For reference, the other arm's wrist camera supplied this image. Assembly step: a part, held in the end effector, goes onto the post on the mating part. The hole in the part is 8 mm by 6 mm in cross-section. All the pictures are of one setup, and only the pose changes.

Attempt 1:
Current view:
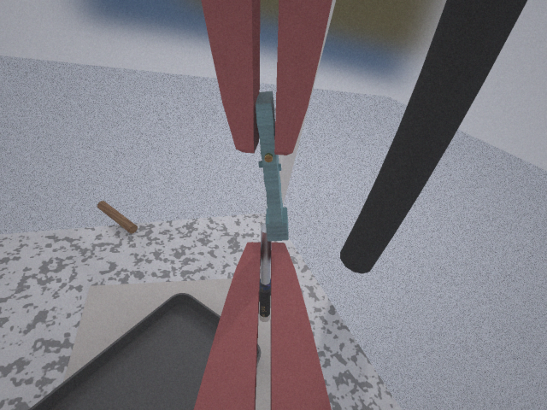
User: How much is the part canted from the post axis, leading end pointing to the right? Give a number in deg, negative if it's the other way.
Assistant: +7
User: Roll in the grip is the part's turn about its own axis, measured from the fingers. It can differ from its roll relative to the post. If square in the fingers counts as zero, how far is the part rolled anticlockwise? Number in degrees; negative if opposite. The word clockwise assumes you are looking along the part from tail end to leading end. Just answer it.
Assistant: +5
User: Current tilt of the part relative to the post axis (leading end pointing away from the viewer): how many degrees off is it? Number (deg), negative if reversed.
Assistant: +3
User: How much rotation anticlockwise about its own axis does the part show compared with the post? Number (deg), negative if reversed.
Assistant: -2
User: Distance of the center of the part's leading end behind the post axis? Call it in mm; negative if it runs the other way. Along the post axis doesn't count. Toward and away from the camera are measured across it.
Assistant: -6.4
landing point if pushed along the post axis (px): (278, 235)

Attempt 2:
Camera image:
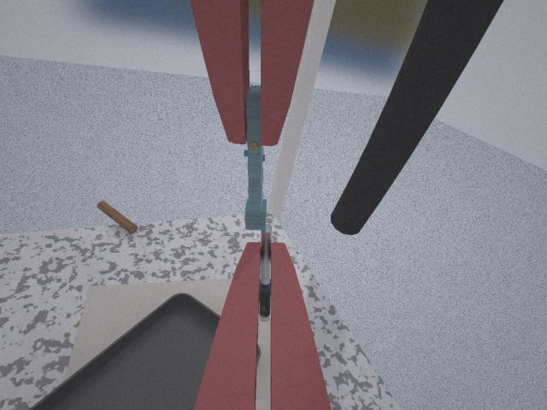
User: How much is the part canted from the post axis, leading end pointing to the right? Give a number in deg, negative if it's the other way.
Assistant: 0
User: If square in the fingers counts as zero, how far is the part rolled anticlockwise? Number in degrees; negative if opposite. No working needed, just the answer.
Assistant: +3
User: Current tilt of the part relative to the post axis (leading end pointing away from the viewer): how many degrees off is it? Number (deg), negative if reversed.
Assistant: 0
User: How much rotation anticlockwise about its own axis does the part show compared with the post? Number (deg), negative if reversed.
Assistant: -2
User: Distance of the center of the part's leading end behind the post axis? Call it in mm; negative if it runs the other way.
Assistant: +1.4
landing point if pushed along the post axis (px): (256, 225)

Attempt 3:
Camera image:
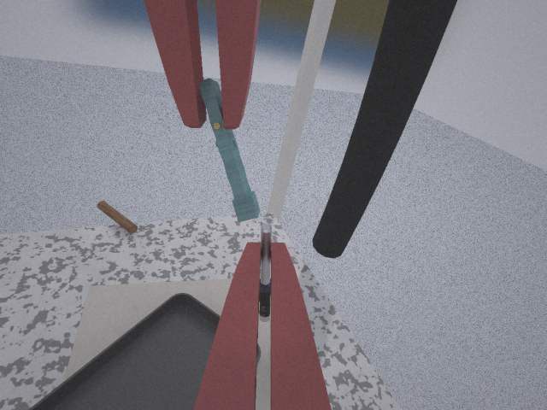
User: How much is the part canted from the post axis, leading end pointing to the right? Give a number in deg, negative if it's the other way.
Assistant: +16
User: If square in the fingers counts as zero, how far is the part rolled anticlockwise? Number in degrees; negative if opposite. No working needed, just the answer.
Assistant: -2
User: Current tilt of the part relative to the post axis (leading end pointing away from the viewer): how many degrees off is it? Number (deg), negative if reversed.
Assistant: -21
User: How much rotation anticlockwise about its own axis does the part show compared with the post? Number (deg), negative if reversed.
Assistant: -2
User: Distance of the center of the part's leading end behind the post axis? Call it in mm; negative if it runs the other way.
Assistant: +0.3
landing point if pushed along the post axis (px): (250, 226)

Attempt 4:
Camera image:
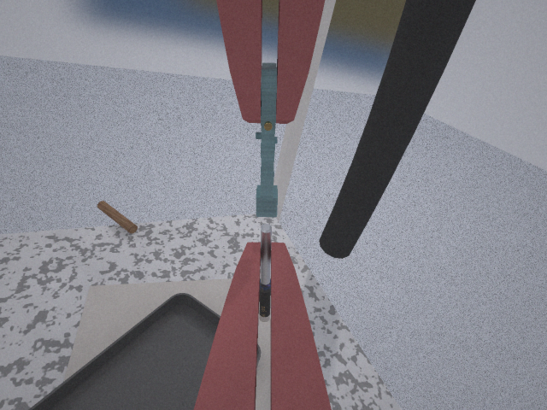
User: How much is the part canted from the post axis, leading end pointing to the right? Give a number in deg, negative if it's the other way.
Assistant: 0
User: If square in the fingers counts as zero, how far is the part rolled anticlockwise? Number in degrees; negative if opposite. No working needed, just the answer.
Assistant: 0
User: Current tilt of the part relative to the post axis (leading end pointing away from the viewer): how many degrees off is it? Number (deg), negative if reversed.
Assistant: 0
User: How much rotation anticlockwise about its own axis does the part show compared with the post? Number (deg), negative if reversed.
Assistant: 0
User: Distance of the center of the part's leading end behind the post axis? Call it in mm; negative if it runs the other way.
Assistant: 0.0
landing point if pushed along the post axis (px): (266, 226)

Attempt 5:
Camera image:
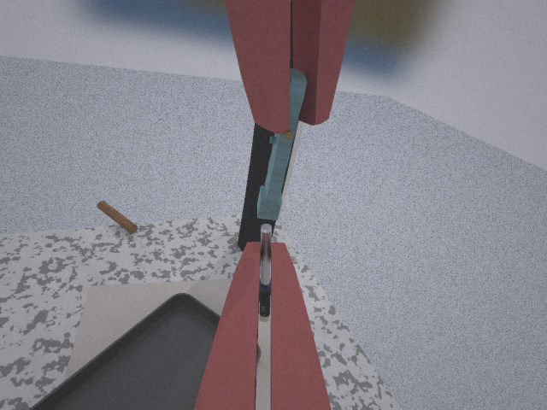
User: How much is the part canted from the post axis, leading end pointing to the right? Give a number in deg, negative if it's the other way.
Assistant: -9
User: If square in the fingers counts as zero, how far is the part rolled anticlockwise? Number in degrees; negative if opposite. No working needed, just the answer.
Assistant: -30
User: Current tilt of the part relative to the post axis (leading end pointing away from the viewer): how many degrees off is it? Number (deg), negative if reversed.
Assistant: +4
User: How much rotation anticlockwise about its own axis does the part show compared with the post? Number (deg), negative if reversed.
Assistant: +2
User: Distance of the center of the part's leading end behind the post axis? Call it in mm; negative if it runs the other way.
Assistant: 0.0
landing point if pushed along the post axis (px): (266, 226)

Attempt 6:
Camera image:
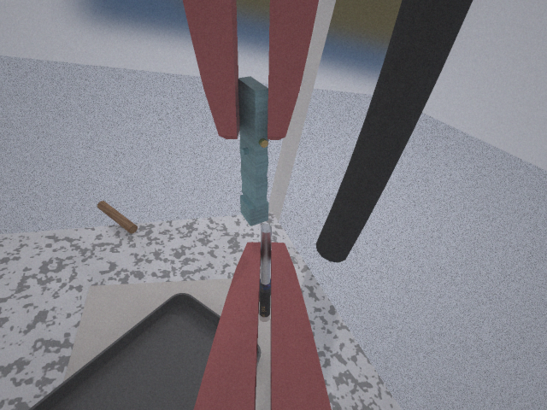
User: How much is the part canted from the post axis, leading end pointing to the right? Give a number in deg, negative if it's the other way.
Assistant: 0
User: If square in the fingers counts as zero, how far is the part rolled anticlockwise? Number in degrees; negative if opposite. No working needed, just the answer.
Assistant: +29
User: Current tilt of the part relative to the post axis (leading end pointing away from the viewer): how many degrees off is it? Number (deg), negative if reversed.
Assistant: +7
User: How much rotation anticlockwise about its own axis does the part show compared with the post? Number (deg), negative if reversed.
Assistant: +29
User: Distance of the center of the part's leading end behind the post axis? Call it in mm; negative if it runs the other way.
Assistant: +0.9
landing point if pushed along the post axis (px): (254, 225)

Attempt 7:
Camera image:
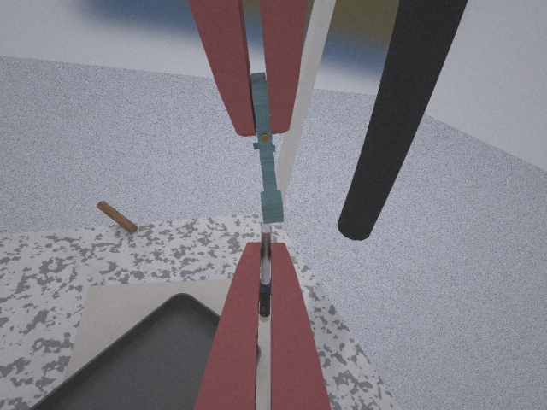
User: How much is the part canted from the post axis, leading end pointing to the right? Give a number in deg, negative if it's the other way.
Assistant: +6
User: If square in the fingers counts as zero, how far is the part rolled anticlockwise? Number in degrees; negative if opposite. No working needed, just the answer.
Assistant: +3
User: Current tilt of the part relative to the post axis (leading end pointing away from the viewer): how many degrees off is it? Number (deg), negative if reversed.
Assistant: +3
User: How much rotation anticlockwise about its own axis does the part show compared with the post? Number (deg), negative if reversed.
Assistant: +3
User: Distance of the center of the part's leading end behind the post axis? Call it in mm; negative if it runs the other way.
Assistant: -0.2
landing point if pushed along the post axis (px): (272, 227)
